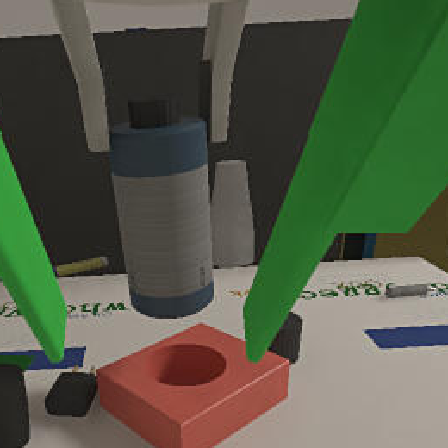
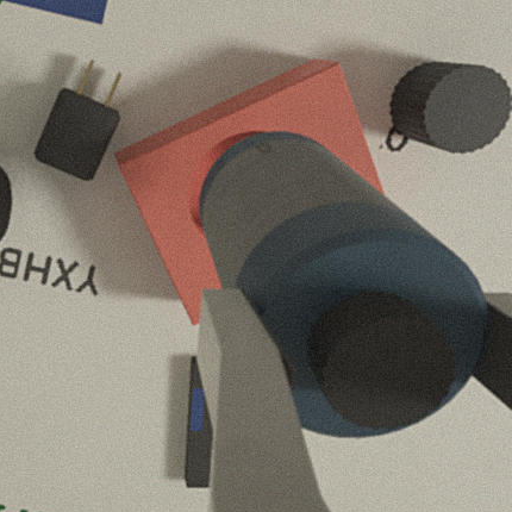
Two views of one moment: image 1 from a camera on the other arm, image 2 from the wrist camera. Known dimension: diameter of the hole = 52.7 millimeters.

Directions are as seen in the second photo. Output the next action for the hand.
Swing the held bottle's tail end 4 degrees right and 3 degrees up in the image, pivoting on its leading end. Move the held bottle 5 mm right and 8 mm down in the image. Then slide it straight in.
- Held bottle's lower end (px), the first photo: (172, 299)
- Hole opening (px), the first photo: (184, 363)
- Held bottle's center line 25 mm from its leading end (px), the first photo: (168, 261)
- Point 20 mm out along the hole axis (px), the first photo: (184, 335)
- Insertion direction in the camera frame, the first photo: [0.05, 0.89, 0.45]
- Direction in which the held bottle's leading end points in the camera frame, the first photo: [0.10, 0.85, 0.51]
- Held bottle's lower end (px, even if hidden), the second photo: (271, 201)
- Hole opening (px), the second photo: (252, 194)
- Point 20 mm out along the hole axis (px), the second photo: (265, 207)
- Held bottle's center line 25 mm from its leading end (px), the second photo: (287, 225)
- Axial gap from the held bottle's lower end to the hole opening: 42 mm
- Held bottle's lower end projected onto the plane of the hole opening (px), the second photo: (242, 176)
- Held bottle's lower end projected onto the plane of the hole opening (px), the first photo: (174, 358)
